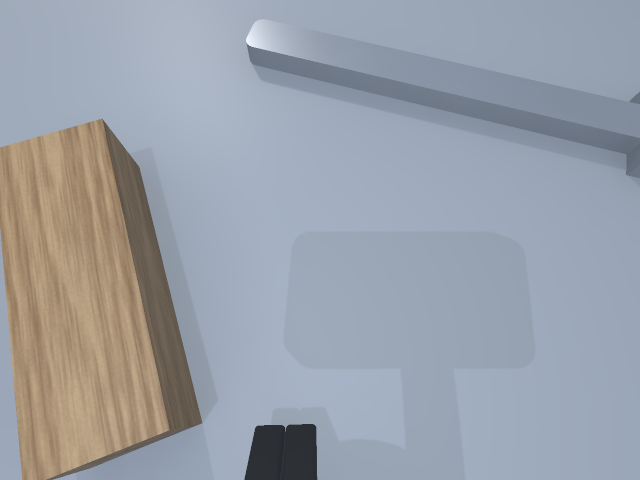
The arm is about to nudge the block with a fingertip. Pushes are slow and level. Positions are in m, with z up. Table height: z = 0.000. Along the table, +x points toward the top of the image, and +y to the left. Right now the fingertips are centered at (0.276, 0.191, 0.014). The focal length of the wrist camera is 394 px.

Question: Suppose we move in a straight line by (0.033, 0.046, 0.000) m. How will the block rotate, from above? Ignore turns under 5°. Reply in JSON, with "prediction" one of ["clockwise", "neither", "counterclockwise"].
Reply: {"prediction": "clockwise"}

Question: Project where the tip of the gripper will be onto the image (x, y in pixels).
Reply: (140, 319)
